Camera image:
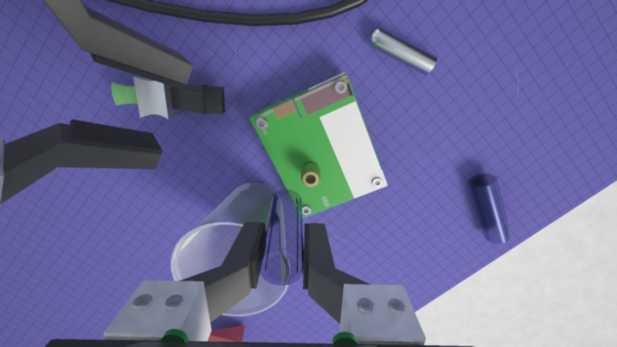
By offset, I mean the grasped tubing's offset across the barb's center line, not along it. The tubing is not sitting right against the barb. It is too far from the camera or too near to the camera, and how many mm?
Too far from the camera, by 9.1 mm.

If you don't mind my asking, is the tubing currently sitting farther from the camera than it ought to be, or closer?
farther

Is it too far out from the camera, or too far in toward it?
Too far out from the camera, 9.1 mm.

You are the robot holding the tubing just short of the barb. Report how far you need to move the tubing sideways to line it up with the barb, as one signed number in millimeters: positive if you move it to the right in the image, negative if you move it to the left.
+12.1 mm

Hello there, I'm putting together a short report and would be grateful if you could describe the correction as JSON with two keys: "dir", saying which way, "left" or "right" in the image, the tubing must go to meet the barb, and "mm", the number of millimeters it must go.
{"dir": "right", "mm": 12.1}

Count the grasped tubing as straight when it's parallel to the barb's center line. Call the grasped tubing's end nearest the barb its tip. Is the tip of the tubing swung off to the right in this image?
No.
